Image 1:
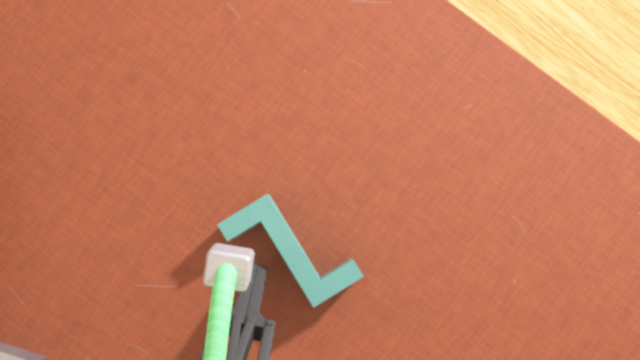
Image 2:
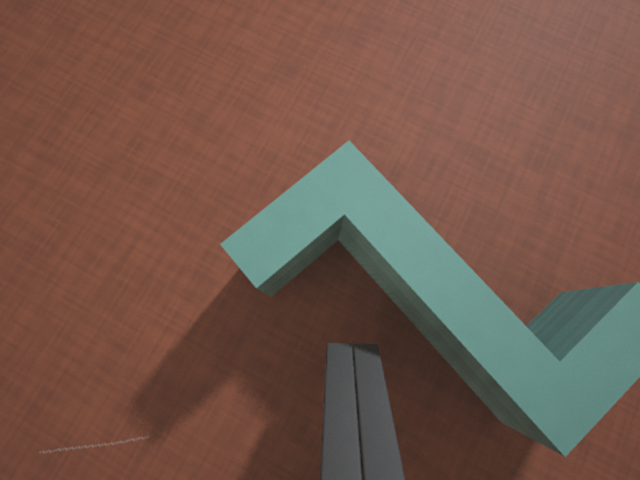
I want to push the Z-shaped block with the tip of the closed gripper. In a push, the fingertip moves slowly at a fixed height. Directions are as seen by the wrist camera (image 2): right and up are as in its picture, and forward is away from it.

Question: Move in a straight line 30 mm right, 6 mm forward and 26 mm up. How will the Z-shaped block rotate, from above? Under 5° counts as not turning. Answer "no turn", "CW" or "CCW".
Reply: no turn

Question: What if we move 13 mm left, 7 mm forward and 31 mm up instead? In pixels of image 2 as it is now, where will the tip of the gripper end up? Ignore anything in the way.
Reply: (307, 263)

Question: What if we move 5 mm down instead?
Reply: (349, 381)
